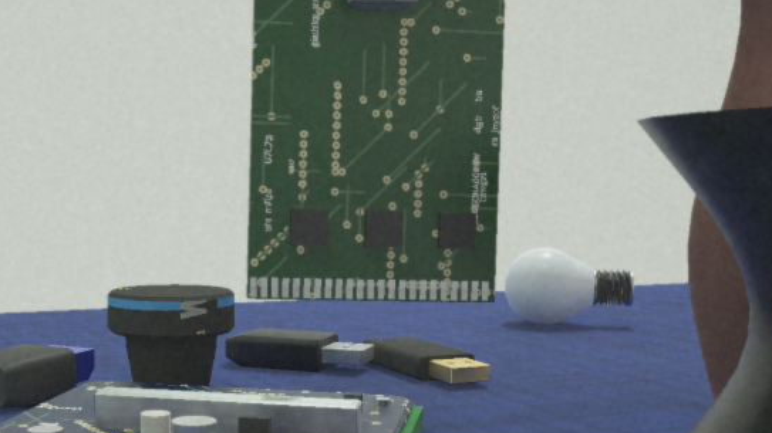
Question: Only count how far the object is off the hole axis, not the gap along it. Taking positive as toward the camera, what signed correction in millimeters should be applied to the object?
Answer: -3 mm
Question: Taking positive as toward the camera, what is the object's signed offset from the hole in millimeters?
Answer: +3 mm
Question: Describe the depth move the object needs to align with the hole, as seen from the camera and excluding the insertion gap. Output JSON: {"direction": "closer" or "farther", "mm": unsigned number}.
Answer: {"direction": "farther", "mm": 3}
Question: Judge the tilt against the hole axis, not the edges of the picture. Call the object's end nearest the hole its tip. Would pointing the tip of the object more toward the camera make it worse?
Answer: Yes
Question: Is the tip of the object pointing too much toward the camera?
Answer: Yes
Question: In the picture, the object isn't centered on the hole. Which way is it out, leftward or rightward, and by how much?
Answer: Rightward, 27 mm
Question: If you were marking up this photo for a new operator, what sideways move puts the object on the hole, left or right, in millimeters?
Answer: Left, 27 mm
